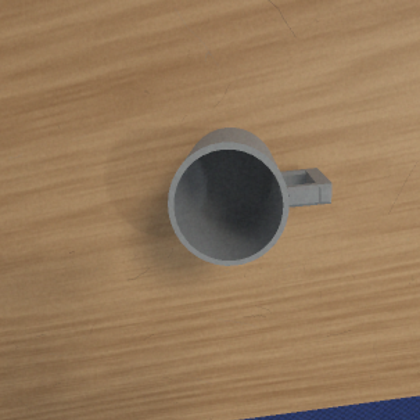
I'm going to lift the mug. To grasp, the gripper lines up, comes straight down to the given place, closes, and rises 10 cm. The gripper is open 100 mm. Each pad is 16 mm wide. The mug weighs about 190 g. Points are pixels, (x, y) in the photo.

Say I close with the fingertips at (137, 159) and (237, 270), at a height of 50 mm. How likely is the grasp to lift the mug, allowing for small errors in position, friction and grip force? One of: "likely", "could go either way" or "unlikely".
unlikely
